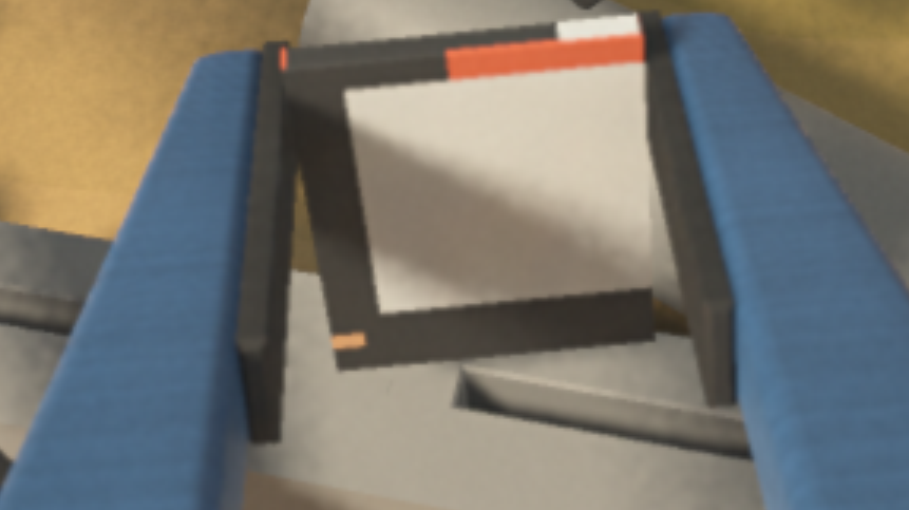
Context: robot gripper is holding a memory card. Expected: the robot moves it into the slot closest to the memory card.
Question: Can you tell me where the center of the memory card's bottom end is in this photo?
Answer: (495, 346)
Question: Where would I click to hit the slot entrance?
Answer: (617, 414)
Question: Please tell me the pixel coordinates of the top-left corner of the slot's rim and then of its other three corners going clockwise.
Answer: (464, 368), (782, 425), (778, 463), (455, 404)
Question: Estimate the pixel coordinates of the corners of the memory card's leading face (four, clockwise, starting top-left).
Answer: (337, 350), (651, 320), (655, 343), (337, 373)
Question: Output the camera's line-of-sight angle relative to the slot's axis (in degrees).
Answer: 30°
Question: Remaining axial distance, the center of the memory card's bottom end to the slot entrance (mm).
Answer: 7.9 mm
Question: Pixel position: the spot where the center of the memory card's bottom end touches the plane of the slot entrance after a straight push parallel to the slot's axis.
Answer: (499, 402)
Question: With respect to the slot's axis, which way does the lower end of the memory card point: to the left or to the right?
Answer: right
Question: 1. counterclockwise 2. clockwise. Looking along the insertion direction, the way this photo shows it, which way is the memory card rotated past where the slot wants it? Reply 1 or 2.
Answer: 1
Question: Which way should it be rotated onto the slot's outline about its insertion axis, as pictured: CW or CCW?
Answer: CW
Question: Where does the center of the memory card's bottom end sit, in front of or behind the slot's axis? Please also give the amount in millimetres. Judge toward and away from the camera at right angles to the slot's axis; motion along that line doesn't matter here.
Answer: behind, 1.3 mm
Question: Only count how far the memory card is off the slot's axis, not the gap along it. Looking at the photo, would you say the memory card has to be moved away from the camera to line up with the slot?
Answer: No
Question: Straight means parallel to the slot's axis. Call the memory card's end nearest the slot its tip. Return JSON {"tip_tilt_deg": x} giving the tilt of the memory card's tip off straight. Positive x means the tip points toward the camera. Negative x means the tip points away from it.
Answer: {"tip_tilt_deg": 6}
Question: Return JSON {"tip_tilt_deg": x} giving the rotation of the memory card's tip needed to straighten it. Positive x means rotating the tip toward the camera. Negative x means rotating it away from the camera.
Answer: {"tip_tilt_deg": -6}
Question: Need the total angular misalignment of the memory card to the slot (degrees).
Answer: 6°
